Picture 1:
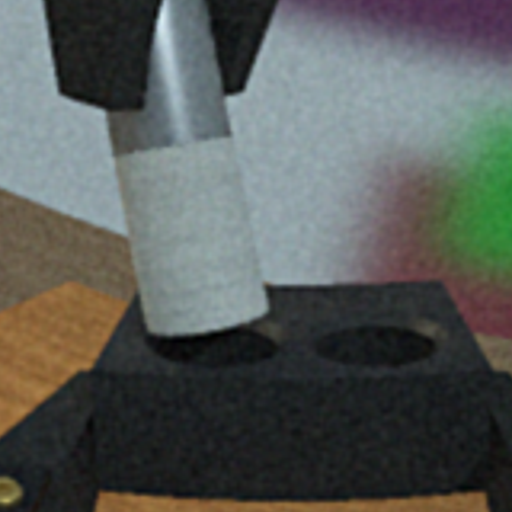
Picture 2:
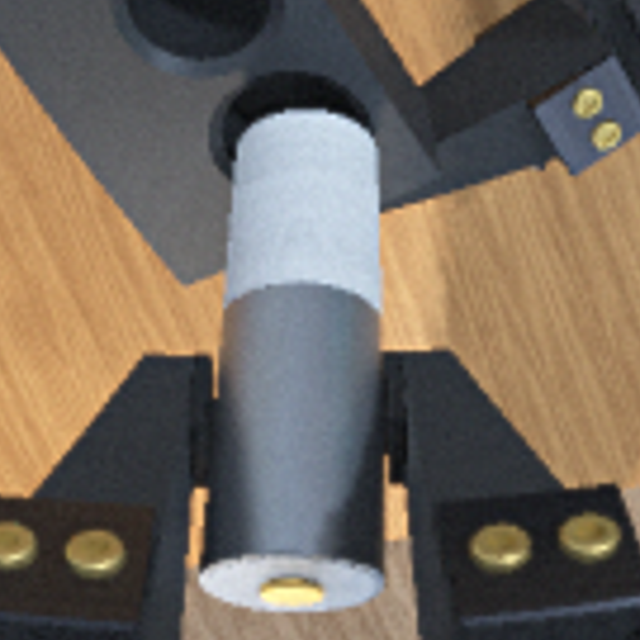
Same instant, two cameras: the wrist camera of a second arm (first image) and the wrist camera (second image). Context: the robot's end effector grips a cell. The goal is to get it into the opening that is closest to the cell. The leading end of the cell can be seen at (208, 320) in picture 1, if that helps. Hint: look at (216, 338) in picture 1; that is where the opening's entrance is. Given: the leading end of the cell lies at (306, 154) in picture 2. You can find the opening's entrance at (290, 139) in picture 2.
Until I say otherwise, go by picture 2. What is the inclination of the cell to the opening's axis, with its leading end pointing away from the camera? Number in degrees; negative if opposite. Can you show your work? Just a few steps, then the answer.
Leading end at (306, 154)
50 mm back along its center line: (297, 444)
If it were straight, that would be at (312, 386)
The difference has a component of 66.9 px further from the camera
At about 5.33 px/mm, that's 66.9 / 5.33 = 12.6 mm
Its tail end leans asin(12.6 / 50) = 15° that way, so its leading end points nearer to the camera
Final answer: -15

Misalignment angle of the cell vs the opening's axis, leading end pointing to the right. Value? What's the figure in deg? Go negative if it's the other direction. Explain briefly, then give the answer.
Leading end at (306, 154)
50 mm back along its center line: (297, 444)
If it were straight, that would be at (312, 386)
The difference has a component of 15.4 px to the left
At about 8.54 px/mm, that's 15.4 / 8.54 = 1.8 mm
Its tail end leans asin(1.8 / 50) = 2° that way, so its leading end points to the right
Final answer: 2

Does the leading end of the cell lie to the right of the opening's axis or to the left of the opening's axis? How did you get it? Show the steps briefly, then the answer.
Leading end at (306, 154), opening at (290, 139)
Gap along the axis ≈ 4.3 mm
Pushed straight in, it lands at (306, 139)
Its miss has a component of 15.5 px to the right
Scale that way ≈ 6.56 px/mm
Offset = 15.5 / 6.56 = 2.4 mm
Final answer: right
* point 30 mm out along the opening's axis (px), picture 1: (214, 176)
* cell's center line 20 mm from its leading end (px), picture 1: (185, 210)
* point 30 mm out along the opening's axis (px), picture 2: (291, 260)
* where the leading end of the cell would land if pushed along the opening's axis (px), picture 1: (209, 342)

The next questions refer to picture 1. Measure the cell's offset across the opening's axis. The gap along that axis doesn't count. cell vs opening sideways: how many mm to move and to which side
1.3 mm, right

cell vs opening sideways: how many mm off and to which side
1.3 mm, left

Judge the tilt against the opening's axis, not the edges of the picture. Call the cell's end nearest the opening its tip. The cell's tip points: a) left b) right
b

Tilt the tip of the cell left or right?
Left
